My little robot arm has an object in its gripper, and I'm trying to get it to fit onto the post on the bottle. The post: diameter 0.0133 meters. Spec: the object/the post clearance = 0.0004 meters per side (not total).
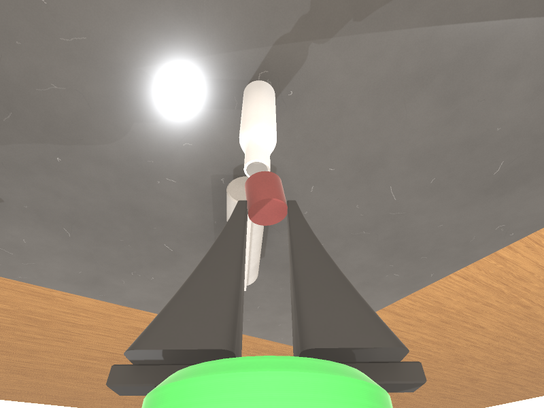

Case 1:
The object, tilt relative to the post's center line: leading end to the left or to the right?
left
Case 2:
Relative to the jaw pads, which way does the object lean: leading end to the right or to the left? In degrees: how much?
left, 7 degrees
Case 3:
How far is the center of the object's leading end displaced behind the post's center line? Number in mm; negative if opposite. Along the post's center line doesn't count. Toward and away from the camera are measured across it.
3.3
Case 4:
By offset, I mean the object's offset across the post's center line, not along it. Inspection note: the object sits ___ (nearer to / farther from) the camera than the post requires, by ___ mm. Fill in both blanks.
Farther from, 3.3 mm
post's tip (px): (257, 170)
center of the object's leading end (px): (263, 185)
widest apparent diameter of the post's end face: 26 px
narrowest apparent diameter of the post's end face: 20 px
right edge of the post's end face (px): (270, 170)
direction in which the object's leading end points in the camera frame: [-0.14, -0.72, 0.68]
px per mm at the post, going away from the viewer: 1.5
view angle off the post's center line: 40 degrees
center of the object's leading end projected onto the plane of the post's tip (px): (263, 175)
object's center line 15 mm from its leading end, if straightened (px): (263, 207)
